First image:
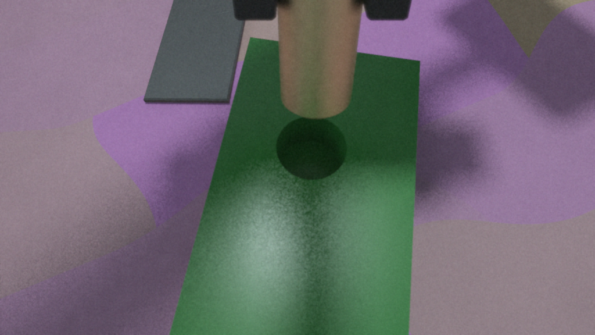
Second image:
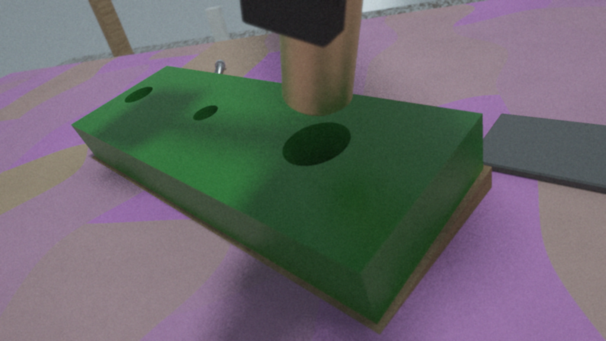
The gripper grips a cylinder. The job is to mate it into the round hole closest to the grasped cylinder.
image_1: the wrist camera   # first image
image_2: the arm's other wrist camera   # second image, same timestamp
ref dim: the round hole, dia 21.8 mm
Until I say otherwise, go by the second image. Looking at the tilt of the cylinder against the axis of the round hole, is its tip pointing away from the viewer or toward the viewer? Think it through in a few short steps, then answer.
Tip at [317, 98]
10 mm back along its center line: [318, 66]
If it were straight, that would be at [307, 65]
The difference has a component of 3.1 px toward the viewer
At about 1.59 px/mm, that's 3.1 / 1.59 = 1.9 mm
Its back end leans asin(1.9 / 10) = 11° that way, so its tip points away from the viewer
Answer: Away
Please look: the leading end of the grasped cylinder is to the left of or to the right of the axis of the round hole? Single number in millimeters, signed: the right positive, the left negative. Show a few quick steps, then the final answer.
Tip at [317, 98], round hole at [315, 142]
Gap along the axis ≈ 16.4 mm
Pushed straight in, it lands at [331, 145]
Its miss has a component of 13.9 px to the right
Scale that way ≈ 3.32 px/mm
Offset = 13.9 / 3.32 = 4.2 mm
Answer: 4.2
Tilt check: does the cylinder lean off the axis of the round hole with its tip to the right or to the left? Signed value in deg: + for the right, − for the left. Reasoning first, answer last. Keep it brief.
Tip at [317, 98]
10 mm back along its center line: [318, 66]
If it were straight, that would be at [307, 65]
The difference has a component of 10.0 px to the right
At about 3.93 px/mm, that's 10.0 / 3.93 = 2.5 mm
Its back end leans asin(2.5 / 10) = 14° that way, so its tip points to the left
Answer: -14
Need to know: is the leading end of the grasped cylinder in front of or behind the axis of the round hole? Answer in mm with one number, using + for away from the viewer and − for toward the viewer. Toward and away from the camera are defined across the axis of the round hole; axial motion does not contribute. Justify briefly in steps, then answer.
The second image: tip at [317, 98], round hole at [315, 142]
The first image: tip at [315, 101], round hole at [311, 146]
Let g be the gap along the axis, d the offset away from the second image's camera, and s the offset to the right in the second image
s ≈ 4.2 mm
In the second image it looks 11.4 mm out along the axis: 0.83 g + 0.55 d - 0.01 s = 11.4
In the first image it looks 12.6 mm out along the axis: 0.45 g - 0.64 d + 0.62 s = 12.6
Solving: g = 16.5 mm, d = -4.0 mm
Answer: -4.0
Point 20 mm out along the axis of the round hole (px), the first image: [315, 112]
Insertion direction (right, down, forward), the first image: [-0.02, 0.40, 0.92]
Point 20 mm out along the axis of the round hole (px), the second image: [296, 85]
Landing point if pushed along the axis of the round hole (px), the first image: [312, 130]
